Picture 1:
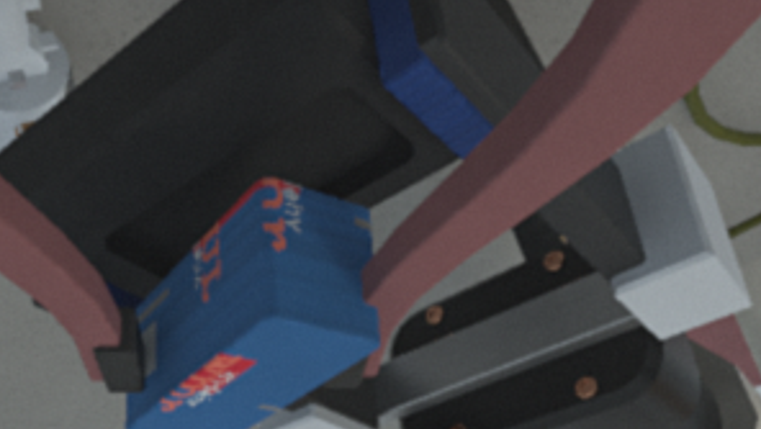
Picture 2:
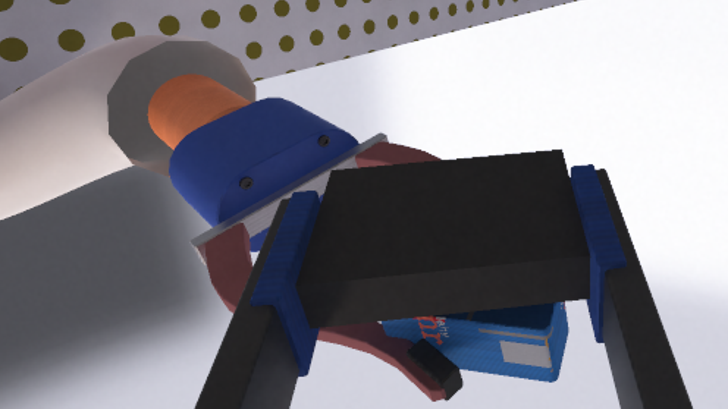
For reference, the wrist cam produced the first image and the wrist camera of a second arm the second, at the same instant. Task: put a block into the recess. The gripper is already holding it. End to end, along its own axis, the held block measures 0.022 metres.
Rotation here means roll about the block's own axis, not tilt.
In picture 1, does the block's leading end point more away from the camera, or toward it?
Away

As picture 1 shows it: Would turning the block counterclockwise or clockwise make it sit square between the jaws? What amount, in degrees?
29 deg counterclockwise

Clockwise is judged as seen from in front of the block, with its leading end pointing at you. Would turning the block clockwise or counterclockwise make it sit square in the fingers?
Clockwise

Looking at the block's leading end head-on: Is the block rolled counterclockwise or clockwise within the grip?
Counterclockwise

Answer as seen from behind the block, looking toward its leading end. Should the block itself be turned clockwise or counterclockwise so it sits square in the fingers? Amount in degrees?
29 deg counterclockwise
